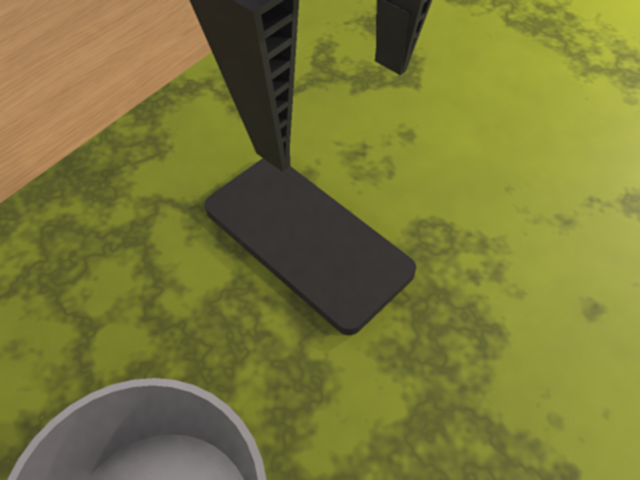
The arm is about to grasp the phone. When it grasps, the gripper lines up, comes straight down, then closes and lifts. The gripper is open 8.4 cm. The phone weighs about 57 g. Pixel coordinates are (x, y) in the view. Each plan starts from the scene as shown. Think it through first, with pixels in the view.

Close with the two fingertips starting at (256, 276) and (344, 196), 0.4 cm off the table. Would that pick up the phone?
Way in: clear.
The fingers overlap it by 0.4 cm from their tips.
Width at the pads: 6.5 cm
Once gripped, the pads press on it head-on.
Weight: about 57 g
Center of mass: (306, 237), 0.3 cm horizontally from the middle of where it's gripped
The pads can hold that.
Answer: Yes

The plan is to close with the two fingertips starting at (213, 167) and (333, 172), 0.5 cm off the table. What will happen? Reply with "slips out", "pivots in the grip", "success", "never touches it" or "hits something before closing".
Way in: clear.
The fingers overlap it by 0.3 cm from their tips.
They meet a corner or a slope.
That's too steep for friction to hold.
Answer: slips out

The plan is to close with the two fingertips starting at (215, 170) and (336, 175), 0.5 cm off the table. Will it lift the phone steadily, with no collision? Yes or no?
Way in: clear.
The fingers overlap it by 0.3 cm from their tips.
They meet a corner or a slope.
That's too steep for friction to hold.
Answer: No

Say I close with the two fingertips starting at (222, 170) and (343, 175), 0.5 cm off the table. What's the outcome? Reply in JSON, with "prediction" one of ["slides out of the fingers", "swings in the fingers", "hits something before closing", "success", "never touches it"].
Way in: clear.
The fingers overlap it by 0.3 cm from their tips.
They meet a corner or a slope.
That's too steep for friction to hold.
Answer: {"prediction": "slides out of the fingers"}

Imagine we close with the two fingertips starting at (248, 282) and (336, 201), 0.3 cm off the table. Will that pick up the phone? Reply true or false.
Way in: clear.
The fingers overlap it by 0.5 cm from their tips.
Width at the pads: 6.4 cm
Once gripped, the pads press on it head-on.
Weight: about 57 g
Center of mass: (306, 237), 0.5 cm horizontally from the middle of where it's gripped
The pads can hold that.
Answer: true

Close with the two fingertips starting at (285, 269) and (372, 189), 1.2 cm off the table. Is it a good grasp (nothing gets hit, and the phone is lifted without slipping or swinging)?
Way in: clear.
Between the pads: nothing. They close 0.4 cm short of it.
Answer: No.
